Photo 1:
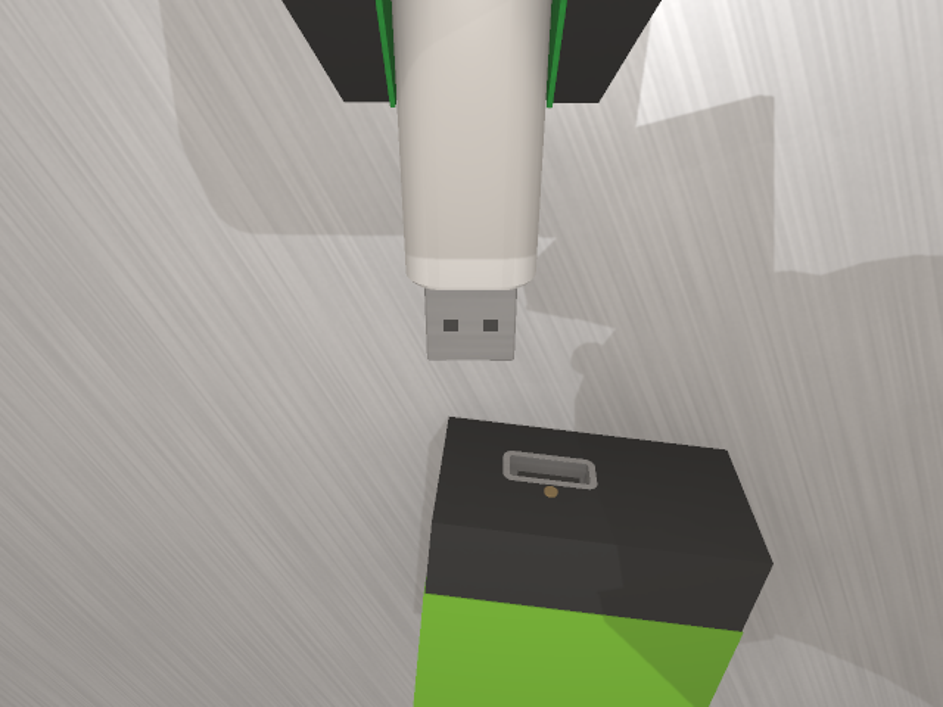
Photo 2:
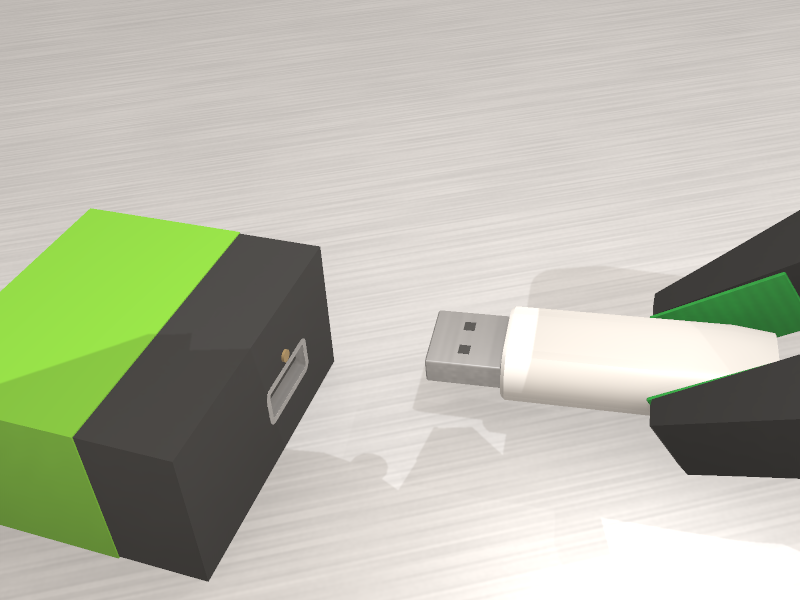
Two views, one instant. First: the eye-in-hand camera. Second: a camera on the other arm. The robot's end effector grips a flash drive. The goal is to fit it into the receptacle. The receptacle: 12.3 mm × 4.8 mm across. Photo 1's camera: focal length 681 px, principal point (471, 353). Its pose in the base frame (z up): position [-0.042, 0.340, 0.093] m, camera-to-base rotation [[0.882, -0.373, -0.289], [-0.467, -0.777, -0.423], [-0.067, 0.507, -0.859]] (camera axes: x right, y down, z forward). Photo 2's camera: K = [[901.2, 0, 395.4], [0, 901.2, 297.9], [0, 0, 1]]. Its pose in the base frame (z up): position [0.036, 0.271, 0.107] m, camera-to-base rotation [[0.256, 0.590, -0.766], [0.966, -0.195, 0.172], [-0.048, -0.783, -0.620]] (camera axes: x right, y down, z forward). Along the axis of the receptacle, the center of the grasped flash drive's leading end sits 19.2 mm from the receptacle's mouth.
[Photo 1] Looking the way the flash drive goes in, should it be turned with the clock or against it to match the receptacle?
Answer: With it
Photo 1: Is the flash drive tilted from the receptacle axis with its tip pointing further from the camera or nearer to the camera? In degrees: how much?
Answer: 2.1 degrees further
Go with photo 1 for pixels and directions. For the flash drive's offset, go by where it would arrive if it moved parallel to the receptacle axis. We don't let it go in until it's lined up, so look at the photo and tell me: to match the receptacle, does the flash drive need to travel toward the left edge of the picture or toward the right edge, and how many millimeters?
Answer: Toward the right edge, 14.1 mm
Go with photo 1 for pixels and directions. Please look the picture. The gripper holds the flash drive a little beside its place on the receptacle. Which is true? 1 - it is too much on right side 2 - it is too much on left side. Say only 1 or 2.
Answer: 2
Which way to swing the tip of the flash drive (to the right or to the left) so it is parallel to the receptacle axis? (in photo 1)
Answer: left
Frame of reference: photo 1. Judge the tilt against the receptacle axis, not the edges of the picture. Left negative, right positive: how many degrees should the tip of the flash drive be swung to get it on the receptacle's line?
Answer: -5.3°
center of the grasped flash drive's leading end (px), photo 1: (470, 352)
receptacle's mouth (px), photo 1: (549, 469)
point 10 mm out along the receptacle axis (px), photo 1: (560, 417)
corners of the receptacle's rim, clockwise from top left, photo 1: (510, 454), (588, 464), (590, 485), (509, 475)
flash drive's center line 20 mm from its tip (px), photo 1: (471, 216)
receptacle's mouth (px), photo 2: (288, 380)
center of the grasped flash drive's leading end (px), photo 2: (432, 344)
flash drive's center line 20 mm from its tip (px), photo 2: (558, 356)
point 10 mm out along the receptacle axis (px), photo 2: (348, 392)
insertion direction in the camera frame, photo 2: [-0.95, -0.16, 0.28]
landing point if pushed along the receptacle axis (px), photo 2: (322, 324)
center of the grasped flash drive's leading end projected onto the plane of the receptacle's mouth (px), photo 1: (458, 458)
